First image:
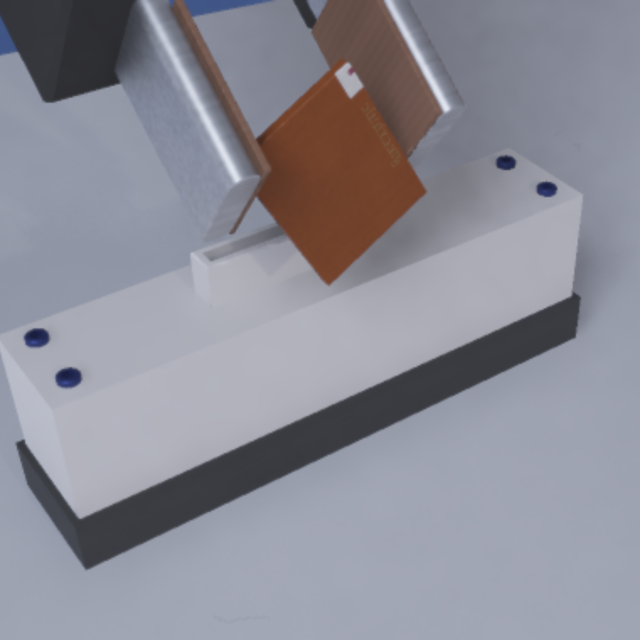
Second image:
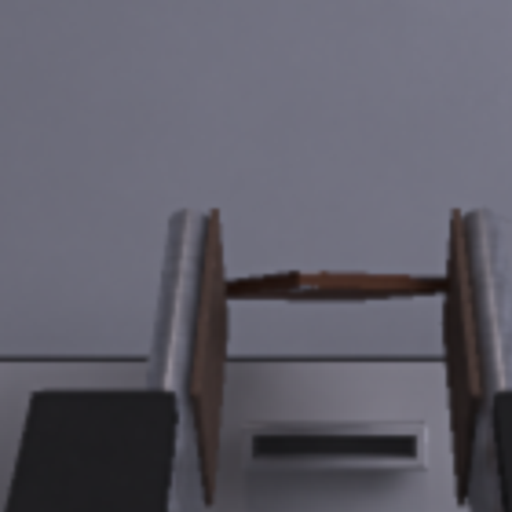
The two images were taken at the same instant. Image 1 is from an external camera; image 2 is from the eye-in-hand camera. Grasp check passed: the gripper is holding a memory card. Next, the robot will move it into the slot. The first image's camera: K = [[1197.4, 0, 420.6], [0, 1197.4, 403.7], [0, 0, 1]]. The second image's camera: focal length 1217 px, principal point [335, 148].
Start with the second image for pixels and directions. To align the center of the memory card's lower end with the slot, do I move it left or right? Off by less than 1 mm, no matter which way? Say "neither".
right
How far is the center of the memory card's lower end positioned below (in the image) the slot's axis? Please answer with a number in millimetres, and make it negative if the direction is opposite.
-22.9
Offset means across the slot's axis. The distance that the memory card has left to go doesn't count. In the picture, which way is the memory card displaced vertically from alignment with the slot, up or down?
Up
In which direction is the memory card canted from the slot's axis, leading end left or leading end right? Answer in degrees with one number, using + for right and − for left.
-28.6
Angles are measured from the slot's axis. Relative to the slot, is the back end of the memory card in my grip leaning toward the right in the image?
Yes
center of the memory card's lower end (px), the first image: [375, 236]
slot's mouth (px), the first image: [266, 235]
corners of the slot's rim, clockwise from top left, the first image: [201, 253], [318, 210], [327, 218], [210, 261]
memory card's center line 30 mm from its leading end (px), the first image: [295, 121]
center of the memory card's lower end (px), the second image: [274, 293]
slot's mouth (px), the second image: [334, 447]
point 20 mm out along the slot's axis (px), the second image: [334, 454]
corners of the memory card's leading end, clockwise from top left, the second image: [199, 283], [343, 288], [343, 302], [199, 298]
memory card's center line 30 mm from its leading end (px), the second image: [375, 282]
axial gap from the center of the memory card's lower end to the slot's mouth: 8.4 mm
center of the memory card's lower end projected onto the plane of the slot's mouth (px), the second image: [276, 297]
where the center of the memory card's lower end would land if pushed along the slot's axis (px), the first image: [375, 276]
